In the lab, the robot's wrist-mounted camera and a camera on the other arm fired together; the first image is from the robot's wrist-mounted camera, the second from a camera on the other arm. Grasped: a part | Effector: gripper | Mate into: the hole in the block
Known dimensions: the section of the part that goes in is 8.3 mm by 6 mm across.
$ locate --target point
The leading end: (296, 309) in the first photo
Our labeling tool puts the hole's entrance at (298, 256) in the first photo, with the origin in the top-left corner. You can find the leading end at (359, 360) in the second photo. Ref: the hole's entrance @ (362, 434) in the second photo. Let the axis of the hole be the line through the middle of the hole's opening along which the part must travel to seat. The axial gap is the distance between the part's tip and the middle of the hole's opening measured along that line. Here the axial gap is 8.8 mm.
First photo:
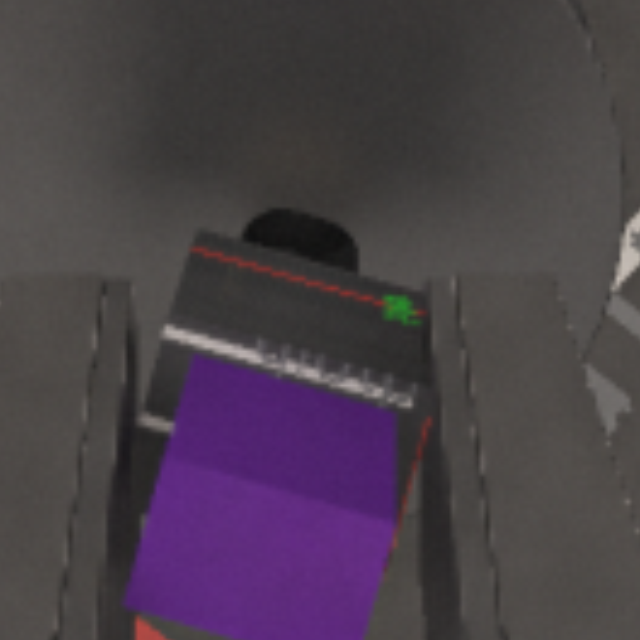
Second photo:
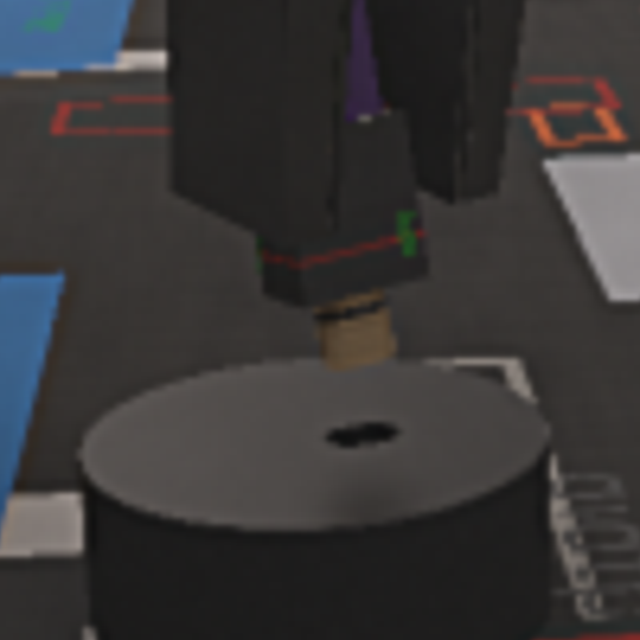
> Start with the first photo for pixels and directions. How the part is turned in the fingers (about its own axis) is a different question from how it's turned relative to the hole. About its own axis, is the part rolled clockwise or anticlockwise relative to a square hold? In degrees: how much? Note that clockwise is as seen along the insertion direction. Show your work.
Across its leading end, its midline runs from (240, 293) to (353, 325)
Square in the fingers, that would run from (238, 308) to (355, 310)
So it's rolled about 15° clockwise
So: Clockwise, 15 deg
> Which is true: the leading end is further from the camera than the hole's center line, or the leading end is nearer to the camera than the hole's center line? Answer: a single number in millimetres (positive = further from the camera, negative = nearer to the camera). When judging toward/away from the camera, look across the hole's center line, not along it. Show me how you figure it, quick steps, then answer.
The first photo: leading end at (296, 309), hole at (298, 256)
The second photo: leading end at (359, 360), hole at (362, 434)
Let g be the gap along the axis, d the offset away from the first photo's camera, and s the offset to the right in the first photo
s ≈ 0.0 mm
In the first photo it looks 3.4 mm out along the axis: 0.39 g + 0.92 d = 3.4
In the second photo it looks 8.2 mm out along the axis: 0.93 g - 0.28 d + 0.23 s = 8.2
Solving: g = 8.8 mm, d = 0.0 mm
So: 0.0
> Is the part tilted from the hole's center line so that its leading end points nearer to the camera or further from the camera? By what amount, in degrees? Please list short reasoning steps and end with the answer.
Leading end at (296, 309)
30 mm back along its center line: (273, 465)
If it were straight, that would be at (287, 546)
The difference has a component of 76.9 px nearer to the camera
At about 17.35 px/mm, that's 76.9 / 17.35 = 4.4 mm
Its rear end leans asin(4.4 / 30) = 8° that way, so its leading end points further from the camera
So: Further, 8 deg
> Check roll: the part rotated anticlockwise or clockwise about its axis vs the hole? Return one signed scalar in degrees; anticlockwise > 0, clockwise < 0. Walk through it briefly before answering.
Across its leading end, its midline runs from (240, 293) to (353, 325)
Matched to the hole, that would run from (241, 289) to (352, 329)
So it's rolled about 4° anticlockwise
So: 4
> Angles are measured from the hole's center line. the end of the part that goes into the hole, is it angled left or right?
right
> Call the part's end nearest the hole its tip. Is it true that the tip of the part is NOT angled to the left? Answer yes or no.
yes
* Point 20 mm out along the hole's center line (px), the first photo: (293, 386)
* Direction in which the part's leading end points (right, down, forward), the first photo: [0.05, -0.02, 1.00]
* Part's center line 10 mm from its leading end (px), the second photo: (344, 273)
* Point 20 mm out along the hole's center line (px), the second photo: (355, 264)
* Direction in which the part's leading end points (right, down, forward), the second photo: [0.15, 0.97, 0.17]
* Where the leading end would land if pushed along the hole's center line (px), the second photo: (362, 434)
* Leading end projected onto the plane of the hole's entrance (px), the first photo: (298, 256)
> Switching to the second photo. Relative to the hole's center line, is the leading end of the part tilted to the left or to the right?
Right
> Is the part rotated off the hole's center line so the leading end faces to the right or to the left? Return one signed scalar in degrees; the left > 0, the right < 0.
-7
